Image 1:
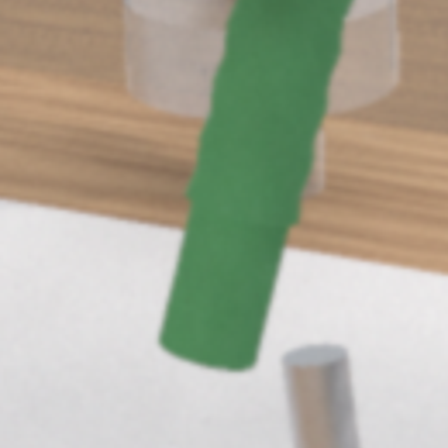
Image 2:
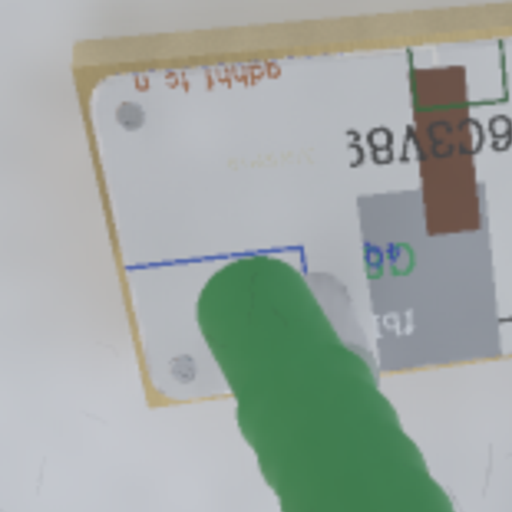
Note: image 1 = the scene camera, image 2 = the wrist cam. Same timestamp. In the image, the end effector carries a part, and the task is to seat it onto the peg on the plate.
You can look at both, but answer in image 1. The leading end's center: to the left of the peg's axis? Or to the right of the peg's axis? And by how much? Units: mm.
15.5 mm left

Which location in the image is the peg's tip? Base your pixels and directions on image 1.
(314, 354)

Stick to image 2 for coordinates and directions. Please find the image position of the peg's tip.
(343, 378)

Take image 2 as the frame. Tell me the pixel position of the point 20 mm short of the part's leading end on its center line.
(301, 393)

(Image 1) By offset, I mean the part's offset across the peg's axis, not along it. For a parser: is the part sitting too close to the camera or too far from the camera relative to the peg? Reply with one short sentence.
It is too close to the camera.

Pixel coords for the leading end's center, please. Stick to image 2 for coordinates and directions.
(253, 306)

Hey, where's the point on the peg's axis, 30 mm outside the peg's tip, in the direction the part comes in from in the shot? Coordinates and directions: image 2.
(370, 455)

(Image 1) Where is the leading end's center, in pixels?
(206, 354)

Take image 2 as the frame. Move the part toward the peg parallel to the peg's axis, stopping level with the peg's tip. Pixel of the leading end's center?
(252, 299)

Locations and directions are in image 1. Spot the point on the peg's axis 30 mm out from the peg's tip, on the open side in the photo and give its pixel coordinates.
(287, 156)

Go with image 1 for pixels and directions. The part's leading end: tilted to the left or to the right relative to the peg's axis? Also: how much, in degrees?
21.0° left

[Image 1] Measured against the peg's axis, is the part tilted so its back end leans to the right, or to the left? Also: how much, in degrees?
21.0° right

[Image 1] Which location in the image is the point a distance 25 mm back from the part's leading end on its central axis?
(246, 190)

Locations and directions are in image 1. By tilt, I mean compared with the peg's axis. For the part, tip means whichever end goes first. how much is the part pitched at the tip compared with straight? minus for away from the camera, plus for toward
+1.6°

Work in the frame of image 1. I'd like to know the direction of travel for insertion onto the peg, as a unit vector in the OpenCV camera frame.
[0.14, 0.98, 0.17]

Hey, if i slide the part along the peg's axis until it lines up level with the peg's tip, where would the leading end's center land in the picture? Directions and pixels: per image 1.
(209, 376)

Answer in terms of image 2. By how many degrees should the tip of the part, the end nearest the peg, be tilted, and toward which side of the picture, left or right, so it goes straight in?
9.0° to the right
